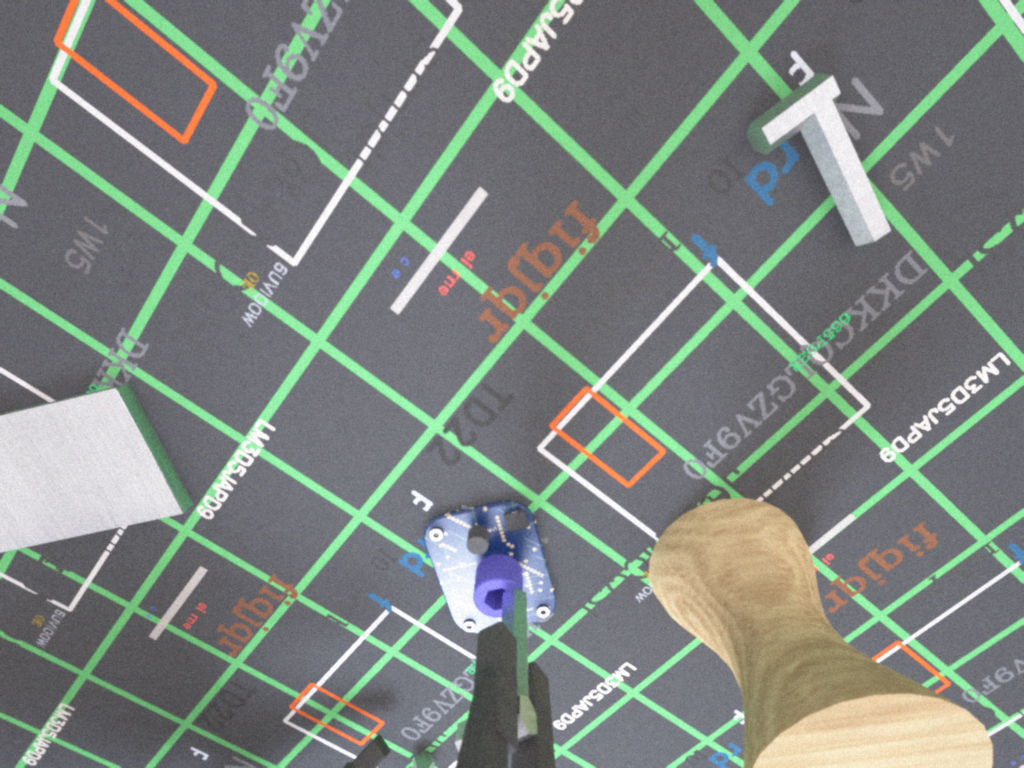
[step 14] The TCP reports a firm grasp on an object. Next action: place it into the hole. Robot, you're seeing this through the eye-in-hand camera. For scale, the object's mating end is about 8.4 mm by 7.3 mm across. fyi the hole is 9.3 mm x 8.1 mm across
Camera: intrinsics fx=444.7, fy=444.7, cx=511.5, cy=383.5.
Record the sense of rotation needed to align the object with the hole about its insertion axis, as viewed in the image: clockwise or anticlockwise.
clockwise
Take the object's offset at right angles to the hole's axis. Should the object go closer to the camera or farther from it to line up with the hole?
Farther
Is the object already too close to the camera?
Yes
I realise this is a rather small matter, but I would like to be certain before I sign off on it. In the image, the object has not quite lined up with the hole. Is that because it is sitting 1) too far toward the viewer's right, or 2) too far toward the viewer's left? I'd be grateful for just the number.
1
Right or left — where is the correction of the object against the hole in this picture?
Left
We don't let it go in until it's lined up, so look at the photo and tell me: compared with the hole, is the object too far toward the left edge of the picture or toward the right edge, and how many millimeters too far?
Toward the right edge, 5 mm
